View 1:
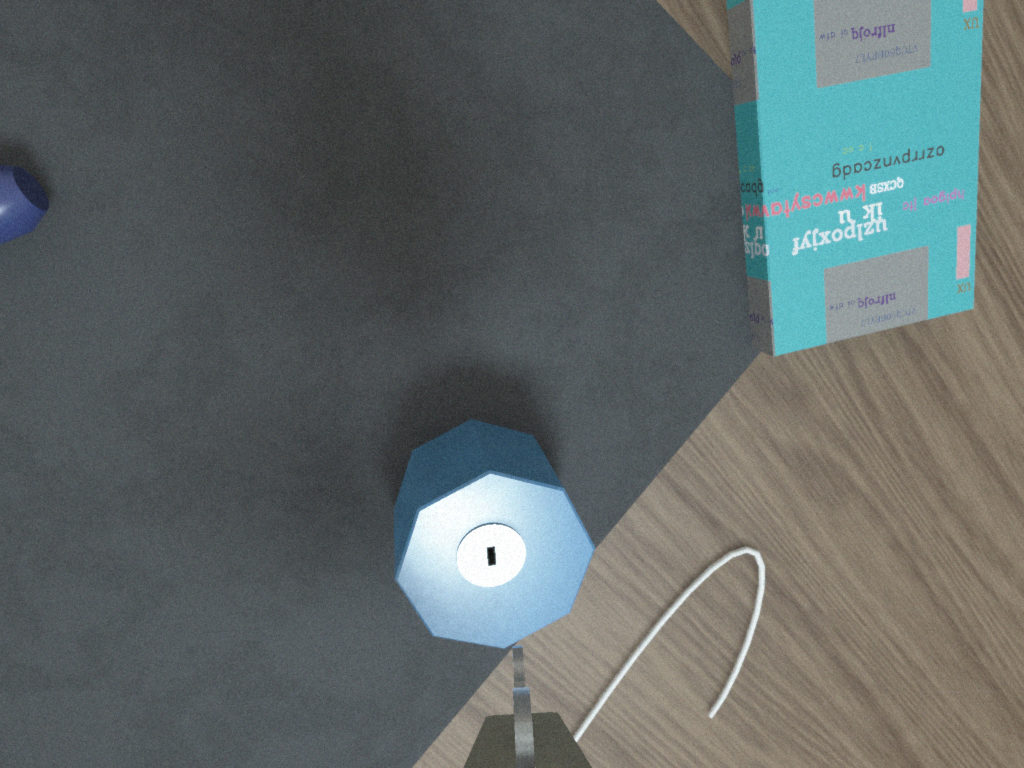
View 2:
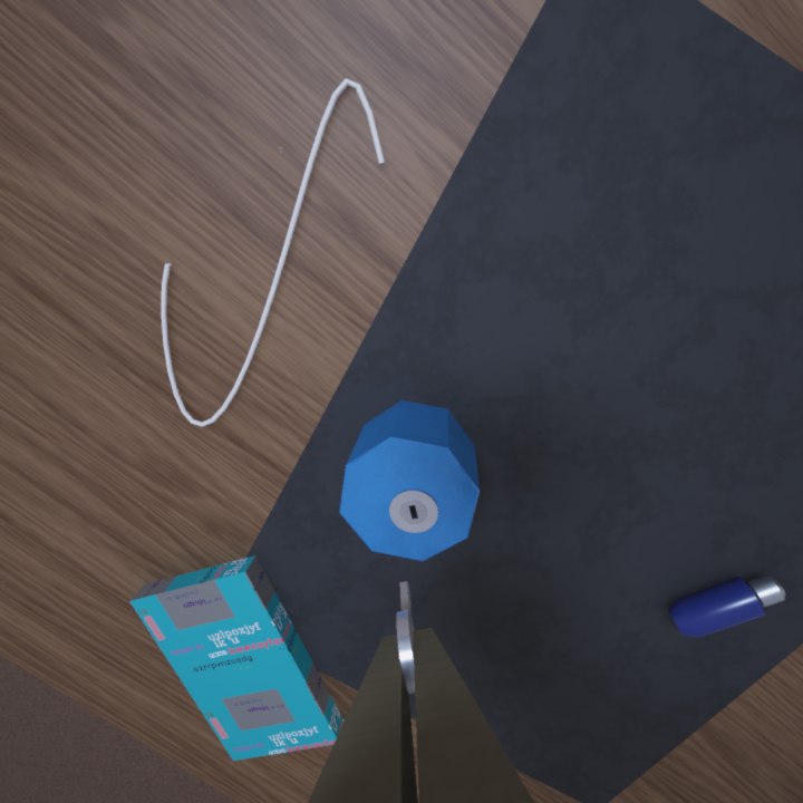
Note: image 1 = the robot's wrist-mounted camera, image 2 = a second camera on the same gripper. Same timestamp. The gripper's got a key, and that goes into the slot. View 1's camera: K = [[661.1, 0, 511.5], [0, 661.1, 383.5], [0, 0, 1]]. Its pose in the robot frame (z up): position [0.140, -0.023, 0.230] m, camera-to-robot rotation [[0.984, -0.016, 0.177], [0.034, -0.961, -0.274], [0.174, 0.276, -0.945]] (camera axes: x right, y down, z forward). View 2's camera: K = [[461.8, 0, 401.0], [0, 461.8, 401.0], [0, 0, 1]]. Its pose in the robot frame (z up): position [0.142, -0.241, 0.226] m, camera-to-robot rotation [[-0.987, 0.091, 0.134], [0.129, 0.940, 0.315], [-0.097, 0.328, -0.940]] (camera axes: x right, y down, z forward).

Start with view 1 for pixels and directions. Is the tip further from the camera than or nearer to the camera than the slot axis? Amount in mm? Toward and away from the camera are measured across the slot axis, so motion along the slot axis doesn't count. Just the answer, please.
0.6 mm nearer

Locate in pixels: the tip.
(517, 648)

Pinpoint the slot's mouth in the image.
(491, 556)

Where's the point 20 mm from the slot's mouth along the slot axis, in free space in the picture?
(501, 593)

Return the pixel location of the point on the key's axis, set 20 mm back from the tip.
(521, 711)

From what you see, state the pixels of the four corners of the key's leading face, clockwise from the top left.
(512, 645), (522, 645), (522, 651), (512, 652)

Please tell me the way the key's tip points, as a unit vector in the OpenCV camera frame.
[-0.04, -0.29, 0.96]

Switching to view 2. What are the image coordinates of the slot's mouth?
(413, 512)

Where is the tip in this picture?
(404, 583)

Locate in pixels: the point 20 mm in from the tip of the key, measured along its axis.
(407, 627)

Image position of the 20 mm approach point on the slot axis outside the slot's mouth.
(409, 539)

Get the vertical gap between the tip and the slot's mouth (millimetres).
44.7

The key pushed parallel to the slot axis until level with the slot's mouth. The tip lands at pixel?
(414, 513)

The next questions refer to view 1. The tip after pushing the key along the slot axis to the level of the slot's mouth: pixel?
(491, 554)
